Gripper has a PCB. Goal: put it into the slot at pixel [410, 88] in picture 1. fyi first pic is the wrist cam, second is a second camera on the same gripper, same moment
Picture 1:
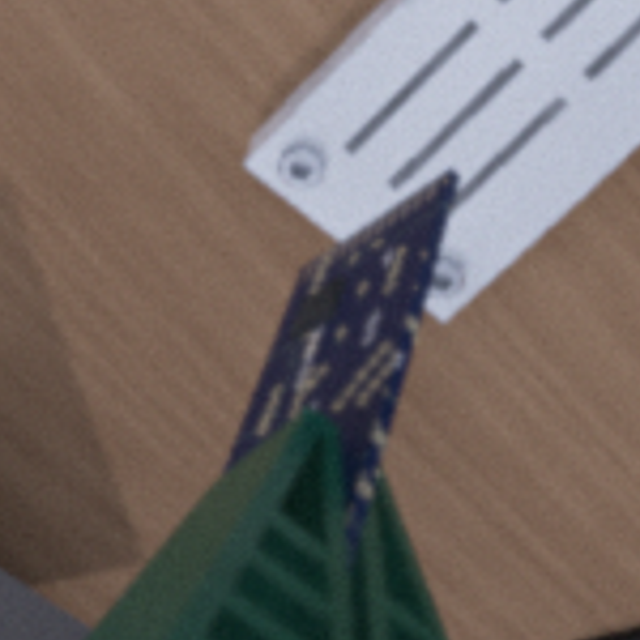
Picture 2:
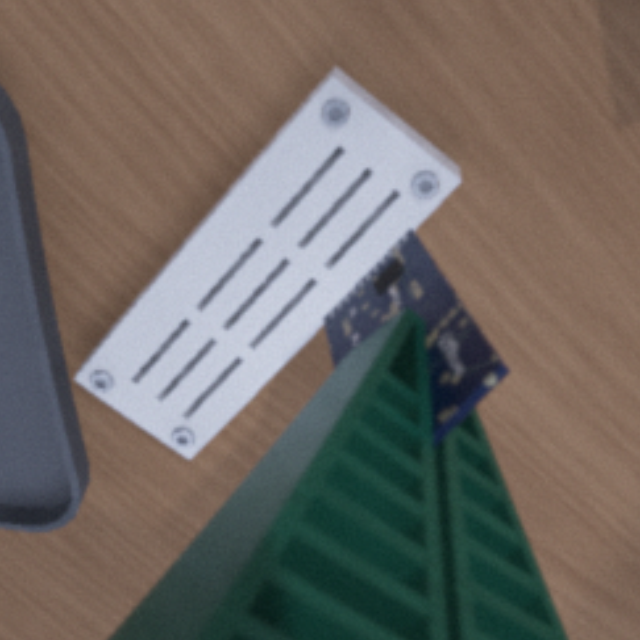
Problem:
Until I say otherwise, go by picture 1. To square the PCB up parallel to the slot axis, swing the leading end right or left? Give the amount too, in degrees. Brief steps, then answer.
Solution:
Leading end at [378, 223]
20 mm back along its center line: [337, 344]
If it were straight, that would be at [368, 320]
The difference has a component of 28.3 px left
At about 9.94 px/mm, that's 28.3 / 9.94 = 2.8 mm
Its back end leans asin(2.8 / 20) = 8° that way, so its leading end points right
Answer: Left, 8°
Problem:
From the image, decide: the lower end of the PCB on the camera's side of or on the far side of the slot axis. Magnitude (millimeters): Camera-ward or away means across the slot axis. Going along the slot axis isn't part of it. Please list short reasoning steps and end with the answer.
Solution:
Picture 1: leading end at [378, 223], slot at [410, 88]
Picture 2: leading end at [369, 275], slot at [361, 230]
Let g be the gap along the axis, d the offset away from picture 1's camera, and s the offset to the right in picture 1
s ≈ -2.3 mm
In picture 1 it looks 15.2 mm out along the axis: 0.41 g + 0.91 d + 0.01 s = 15.2
In picture 2 it looks 8.5 mm out along the axis: 0.42 g - 0.9 d + 0.03 s = 8.5
Solving: g = 28.6 mm, d = 3.8 mm
Answer: Far side, 3.8 mm
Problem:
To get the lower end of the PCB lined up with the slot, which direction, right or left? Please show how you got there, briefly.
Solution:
Leading end at [378, 223], slot at [410, 88]
Gap along the axis ≈ 28.5 mm
Pushed straight in, it lands at [390, 114]
Its miss has a component of 17.9 px left
Scale that way ≈ 7.79 px/mm
Offset = 17.9 / 7.79 = 2.3 mm
Answer: Right
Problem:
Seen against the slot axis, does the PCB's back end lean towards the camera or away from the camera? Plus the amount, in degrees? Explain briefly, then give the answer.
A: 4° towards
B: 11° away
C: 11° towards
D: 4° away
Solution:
If it were straight, the PCB would be seen about 30° from end-on
It's seen about 41° from end-on
Its back end leans 41 - 30 = 11° away from the camera, so its leading end points towards the camera
Answer: B
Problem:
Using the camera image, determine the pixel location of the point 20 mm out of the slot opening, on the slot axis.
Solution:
[404, 159]
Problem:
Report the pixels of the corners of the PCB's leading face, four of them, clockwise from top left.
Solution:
[301, 266], [451, 165], [461, 175], [311, 275]
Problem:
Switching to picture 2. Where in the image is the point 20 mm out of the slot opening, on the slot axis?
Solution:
[358, 272]
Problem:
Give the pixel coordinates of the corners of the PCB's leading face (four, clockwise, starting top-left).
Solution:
[410, 227], [416, 232], [328, 323], [322, 318]
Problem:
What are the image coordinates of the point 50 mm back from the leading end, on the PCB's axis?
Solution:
[413, 382]
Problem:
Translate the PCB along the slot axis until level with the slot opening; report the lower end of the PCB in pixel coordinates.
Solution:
[372, 215]
